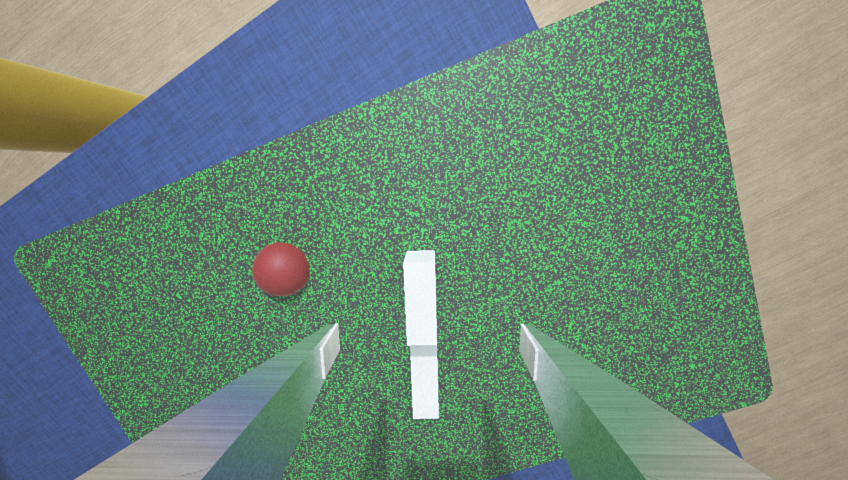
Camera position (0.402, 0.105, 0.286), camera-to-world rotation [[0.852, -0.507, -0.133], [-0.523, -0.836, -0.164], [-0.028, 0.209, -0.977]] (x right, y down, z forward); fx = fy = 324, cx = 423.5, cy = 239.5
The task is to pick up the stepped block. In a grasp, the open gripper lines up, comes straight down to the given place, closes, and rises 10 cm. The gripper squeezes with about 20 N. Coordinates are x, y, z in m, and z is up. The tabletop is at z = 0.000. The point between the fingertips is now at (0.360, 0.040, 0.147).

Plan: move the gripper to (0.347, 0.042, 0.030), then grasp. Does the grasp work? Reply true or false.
true
